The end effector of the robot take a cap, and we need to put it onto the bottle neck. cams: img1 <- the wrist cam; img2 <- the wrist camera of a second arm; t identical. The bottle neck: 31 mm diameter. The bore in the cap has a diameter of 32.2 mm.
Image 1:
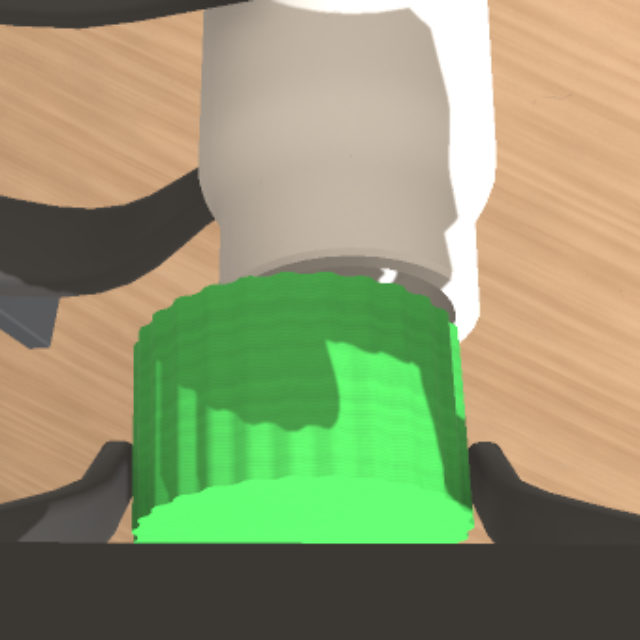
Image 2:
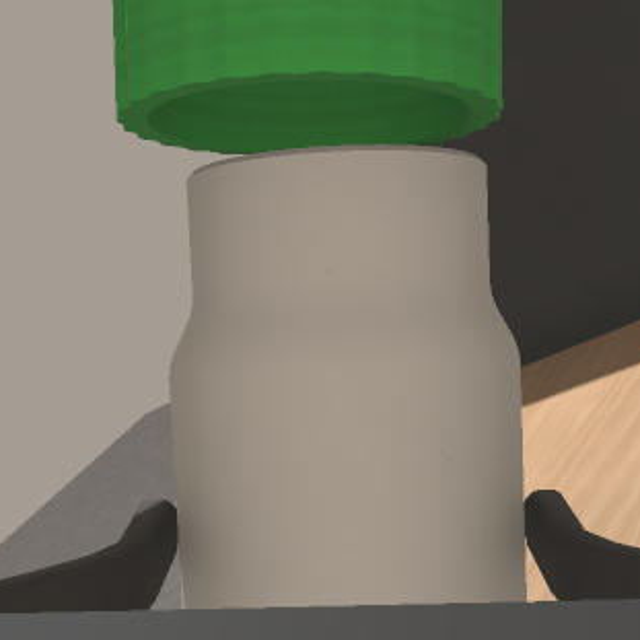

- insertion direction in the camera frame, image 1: [0.01, -0.94, 0.34]
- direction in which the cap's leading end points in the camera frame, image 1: [-0.03, -0.95, 0.33]
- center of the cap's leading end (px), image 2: (309, 120)
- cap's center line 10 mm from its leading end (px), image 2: (307, 16)
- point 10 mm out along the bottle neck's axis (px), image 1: (348, 398)
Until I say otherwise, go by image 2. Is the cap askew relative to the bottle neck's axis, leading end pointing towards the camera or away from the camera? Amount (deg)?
towards, 2°
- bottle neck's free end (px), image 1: (348, 321)
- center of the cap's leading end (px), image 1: (296, 352)
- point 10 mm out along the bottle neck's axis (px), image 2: (331, 70)
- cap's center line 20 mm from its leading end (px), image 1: (302, 514)
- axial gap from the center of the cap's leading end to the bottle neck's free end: 4.1 mm
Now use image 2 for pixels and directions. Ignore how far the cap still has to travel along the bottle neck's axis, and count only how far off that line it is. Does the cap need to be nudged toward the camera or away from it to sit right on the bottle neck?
Away from it
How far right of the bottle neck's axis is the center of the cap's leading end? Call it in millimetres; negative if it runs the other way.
-2.5
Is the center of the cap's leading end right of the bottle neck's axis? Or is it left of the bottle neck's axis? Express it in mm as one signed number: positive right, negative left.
-2.5
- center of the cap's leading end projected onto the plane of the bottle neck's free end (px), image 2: (311, 162)
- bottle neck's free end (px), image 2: (335, 170)
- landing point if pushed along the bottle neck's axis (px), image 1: (296, 321)
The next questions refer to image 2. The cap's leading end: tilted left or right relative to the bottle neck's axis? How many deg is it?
left, 1°
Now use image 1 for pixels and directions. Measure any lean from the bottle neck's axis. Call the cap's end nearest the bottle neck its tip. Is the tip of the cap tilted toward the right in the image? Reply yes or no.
no
